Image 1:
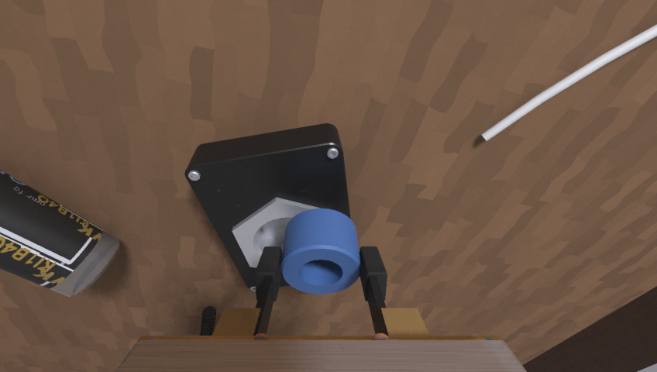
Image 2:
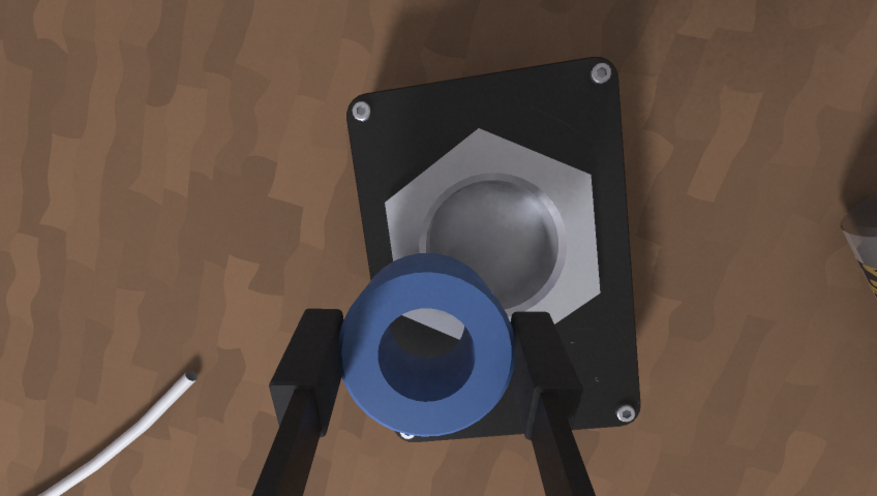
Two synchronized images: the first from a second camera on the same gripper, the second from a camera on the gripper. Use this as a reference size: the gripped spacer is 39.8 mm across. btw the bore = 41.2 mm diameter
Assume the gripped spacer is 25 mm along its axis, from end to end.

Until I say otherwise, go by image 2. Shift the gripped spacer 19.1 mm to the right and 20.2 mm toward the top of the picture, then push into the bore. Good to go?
Not yet. Swing the gripped spacer's rear end 4° to the left, pivoting on its leading end. Then make that move, and push it straight in.
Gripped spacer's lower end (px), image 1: (320, 234)
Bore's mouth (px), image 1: (289, 242)
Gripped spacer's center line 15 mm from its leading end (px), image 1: (320, 256)
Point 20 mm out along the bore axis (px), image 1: (289, 269)
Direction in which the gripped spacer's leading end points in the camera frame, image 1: [0.00, -0.64, 0.77]
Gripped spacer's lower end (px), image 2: (427, 322)
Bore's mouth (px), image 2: (491, 247)
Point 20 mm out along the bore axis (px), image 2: (498, 255)
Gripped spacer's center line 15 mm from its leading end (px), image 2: (426, 340)
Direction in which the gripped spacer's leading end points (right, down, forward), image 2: [0.00, -0.13, 0.99]
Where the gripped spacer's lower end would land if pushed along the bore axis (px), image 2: (430, 310)
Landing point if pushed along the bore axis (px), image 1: (319, 218)
